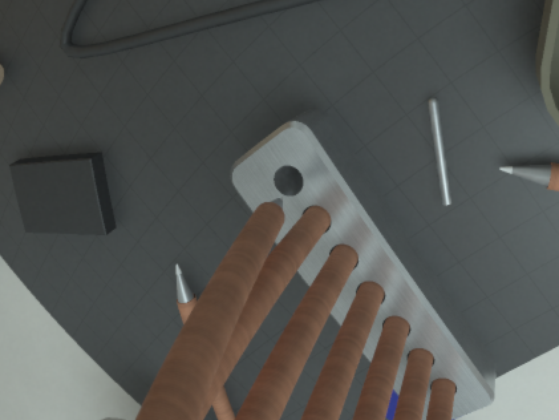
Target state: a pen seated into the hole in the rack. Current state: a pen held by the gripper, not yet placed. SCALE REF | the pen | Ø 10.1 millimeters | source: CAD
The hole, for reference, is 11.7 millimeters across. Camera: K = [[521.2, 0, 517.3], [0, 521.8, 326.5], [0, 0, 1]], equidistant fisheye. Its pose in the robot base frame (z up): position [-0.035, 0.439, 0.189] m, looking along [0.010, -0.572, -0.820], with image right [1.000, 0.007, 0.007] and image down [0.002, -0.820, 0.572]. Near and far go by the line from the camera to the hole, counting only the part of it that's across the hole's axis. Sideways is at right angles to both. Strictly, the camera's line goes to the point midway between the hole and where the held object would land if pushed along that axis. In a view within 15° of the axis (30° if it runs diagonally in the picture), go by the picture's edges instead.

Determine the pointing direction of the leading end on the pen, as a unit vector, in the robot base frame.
[-0.20, -0.02, -0.98]

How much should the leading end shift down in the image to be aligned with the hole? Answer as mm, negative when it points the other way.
-2.6

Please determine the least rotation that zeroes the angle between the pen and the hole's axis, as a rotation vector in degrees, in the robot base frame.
[1, -11, 0]

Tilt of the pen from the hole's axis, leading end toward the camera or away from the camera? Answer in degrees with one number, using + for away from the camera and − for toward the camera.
10.1

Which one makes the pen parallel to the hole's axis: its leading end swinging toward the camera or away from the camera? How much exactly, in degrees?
Toward, 10.1 degrees

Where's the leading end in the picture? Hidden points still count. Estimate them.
[281, 197]

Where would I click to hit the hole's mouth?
[288, 181]

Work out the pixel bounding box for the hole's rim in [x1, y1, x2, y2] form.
[273, 165, 303, 196]

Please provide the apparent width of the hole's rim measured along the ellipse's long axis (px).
32 px

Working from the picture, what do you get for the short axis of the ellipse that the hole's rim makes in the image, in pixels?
28 px

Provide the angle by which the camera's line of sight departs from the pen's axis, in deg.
22.3 degrees

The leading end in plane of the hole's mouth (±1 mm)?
No

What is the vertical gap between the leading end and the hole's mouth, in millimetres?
8.7 mm

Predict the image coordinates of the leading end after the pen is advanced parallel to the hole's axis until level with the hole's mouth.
[290, 188]
